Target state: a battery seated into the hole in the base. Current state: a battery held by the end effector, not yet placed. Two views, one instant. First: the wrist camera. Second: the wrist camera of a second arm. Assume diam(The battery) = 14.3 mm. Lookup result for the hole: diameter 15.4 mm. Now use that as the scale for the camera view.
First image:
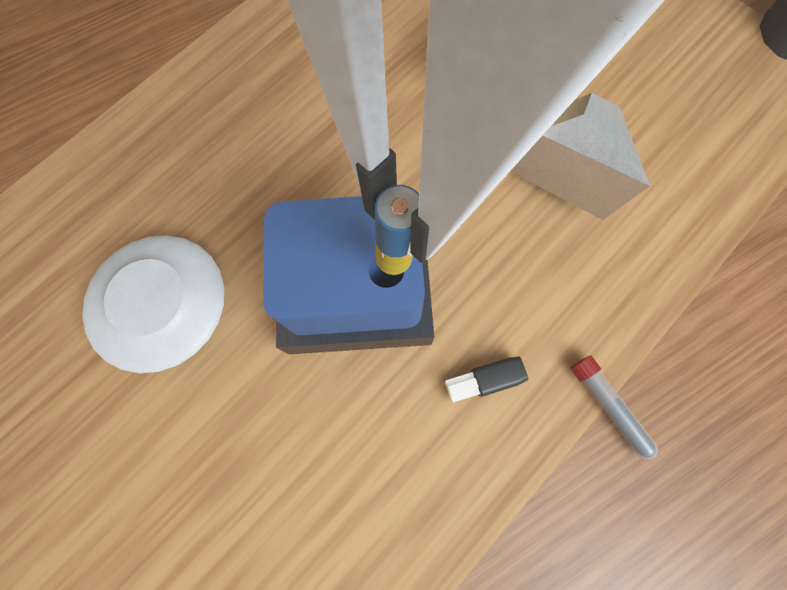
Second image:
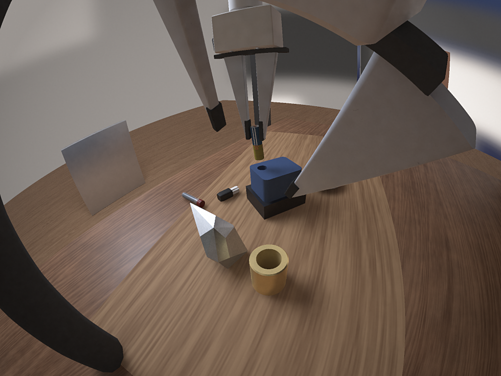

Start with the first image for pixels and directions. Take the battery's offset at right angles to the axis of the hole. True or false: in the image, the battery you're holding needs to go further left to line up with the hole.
True
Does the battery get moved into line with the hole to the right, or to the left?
left
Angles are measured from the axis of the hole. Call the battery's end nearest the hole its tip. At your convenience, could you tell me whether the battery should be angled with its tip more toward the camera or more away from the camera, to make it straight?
Toward
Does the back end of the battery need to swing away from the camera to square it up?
Yes
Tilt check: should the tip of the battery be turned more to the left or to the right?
right
